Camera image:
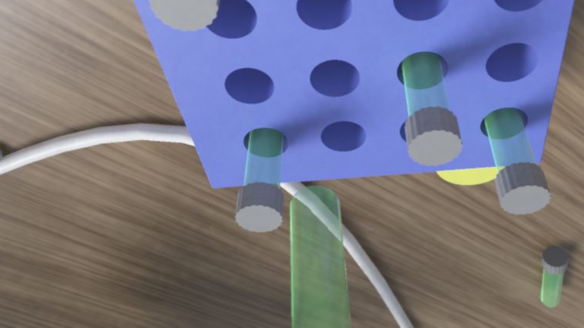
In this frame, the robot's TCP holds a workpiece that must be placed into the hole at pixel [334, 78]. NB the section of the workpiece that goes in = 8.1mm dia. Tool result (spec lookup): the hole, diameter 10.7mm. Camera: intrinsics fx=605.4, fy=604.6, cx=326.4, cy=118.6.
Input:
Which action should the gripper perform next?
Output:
Swing the workpiece's rear end 3° left and 4° farther from the camera, pivoting on its leading end. Move the workpiece 3.7 mm right and 5.7 mm farther from the camera. Then slide it straight in.
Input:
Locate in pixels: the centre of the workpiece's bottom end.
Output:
[314, 200]
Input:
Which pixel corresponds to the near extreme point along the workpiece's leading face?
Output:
[314, 185]
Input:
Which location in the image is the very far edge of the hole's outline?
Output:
[334, 96]
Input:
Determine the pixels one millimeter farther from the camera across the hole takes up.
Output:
3.5
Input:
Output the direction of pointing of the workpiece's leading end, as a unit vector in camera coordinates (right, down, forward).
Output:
[-0.06, -0.67, 0.74]
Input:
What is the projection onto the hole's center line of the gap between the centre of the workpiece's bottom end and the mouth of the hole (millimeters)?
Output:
35.9 mm
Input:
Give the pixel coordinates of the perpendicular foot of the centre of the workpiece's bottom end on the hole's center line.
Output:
[336, 220]
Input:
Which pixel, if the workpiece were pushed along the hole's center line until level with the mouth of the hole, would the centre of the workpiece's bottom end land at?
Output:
[317, 58]
